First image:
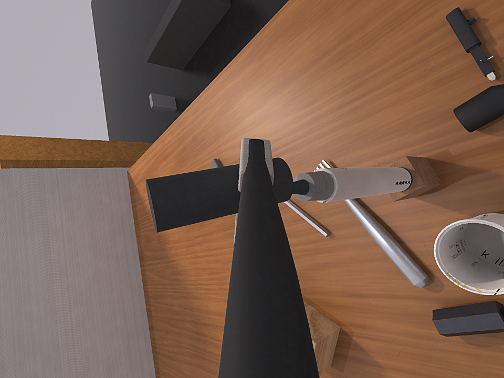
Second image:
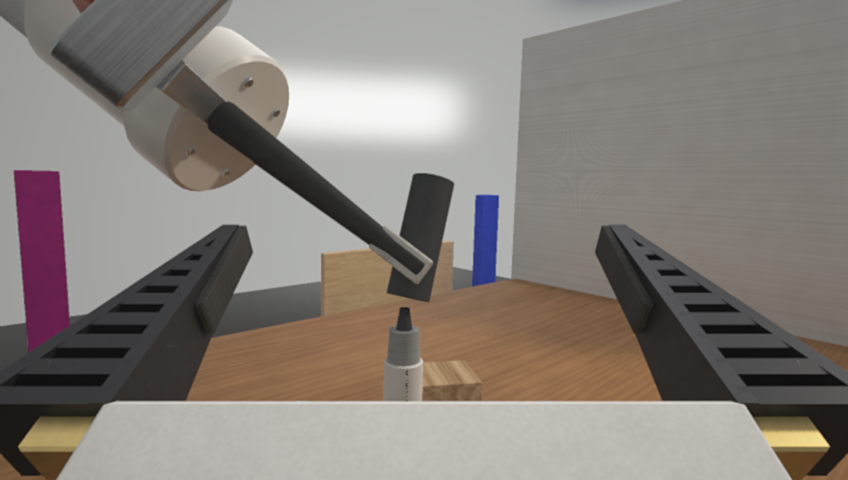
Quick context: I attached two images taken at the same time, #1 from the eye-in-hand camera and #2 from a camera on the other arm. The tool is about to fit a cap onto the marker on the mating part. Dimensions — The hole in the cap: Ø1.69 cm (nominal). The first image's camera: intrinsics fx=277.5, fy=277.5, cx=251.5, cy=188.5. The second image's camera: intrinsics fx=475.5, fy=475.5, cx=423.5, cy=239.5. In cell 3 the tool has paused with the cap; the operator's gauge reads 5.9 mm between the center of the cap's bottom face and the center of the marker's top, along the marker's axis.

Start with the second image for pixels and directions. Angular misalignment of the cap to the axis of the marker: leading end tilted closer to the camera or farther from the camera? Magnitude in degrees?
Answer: closer, 15 degrees

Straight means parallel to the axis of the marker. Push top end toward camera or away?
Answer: toward

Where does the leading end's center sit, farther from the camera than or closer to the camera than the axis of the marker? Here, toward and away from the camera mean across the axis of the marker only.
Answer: closer

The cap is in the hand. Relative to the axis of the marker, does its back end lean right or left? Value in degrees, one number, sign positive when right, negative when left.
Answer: 11

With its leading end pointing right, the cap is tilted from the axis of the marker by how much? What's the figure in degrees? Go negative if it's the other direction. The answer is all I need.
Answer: -11

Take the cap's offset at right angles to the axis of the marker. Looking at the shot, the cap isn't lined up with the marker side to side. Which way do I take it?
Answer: Left

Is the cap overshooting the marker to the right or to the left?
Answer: right
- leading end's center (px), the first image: (281, 179)
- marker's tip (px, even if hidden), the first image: (289, 188)
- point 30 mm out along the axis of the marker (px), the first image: (239, 192)
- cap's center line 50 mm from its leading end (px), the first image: (169, 202)
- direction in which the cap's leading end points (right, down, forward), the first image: [0.90, -0.19, 0.39]
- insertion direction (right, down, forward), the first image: [0.76, -0.06, 0.65]
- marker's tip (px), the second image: (404, 308)
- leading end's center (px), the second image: (407, 297)
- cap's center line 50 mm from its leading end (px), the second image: (430, 194)
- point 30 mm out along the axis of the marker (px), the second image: (405, 244)
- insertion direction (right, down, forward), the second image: [-0.02, 0.99, 0.12]
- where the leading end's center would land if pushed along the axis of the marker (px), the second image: (407, 310)
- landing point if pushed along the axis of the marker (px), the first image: (290, 179)

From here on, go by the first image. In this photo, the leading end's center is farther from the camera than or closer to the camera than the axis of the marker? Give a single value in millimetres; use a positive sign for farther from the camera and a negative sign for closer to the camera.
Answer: -1

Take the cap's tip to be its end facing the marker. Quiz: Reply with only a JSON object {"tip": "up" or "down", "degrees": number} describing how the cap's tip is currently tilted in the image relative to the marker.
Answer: {"tip": "up", "degrees": 7}

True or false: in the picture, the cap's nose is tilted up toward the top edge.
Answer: True
